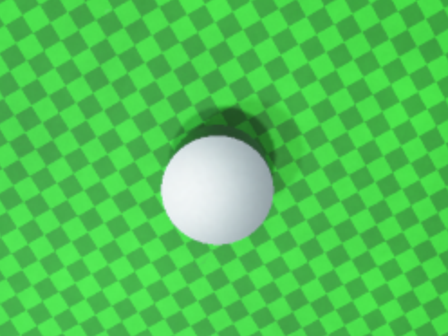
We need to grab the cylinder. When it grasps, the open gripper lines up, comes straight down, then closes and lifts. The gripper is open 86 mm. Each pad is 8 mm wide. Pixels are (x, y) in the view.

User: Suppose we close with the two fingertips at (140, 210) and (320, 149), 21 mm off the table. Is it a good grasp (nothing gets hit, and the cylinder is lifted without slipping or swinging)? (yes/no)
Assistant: yes
